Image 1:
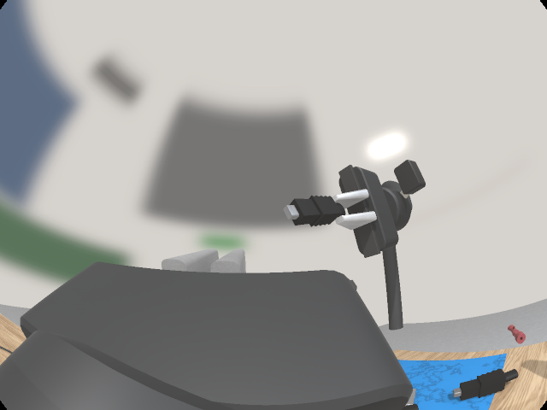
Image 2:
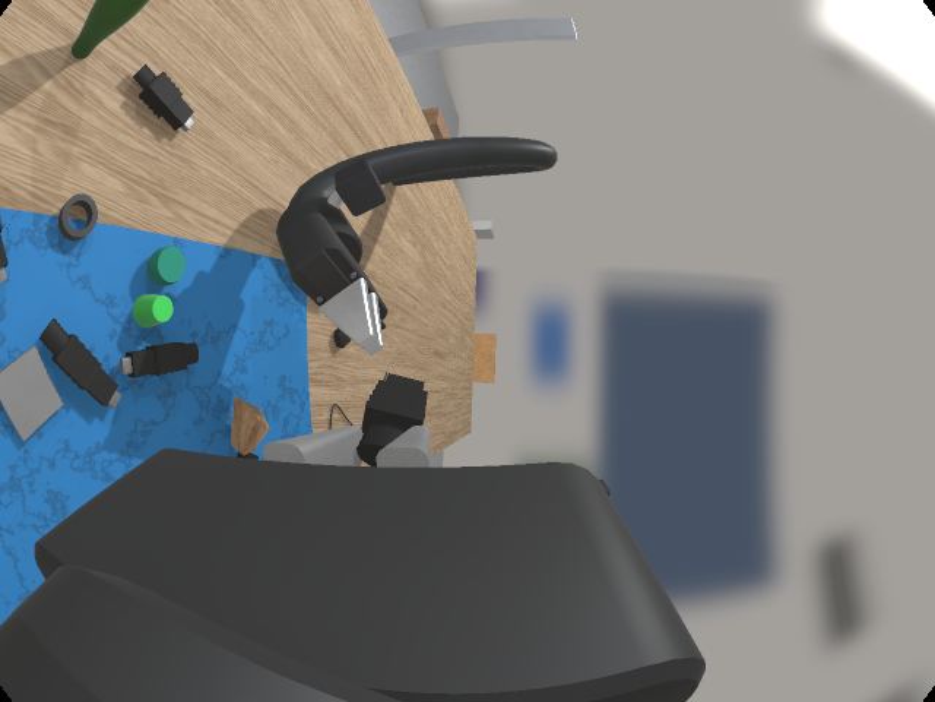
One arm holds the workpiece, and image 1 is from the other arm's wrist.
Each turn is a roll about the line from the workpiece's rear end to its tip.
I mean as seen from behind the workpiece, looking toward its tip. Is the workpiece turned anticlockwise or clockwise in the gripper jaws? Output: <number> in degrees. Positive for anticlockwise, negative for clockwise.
-17

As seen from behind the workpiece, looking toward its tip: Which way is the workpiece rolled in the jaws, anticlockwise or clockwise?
Clockwise

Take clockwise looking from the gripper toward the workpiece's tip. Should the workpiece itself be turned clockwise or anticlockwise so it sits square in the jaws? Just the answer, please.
Anticlockwise
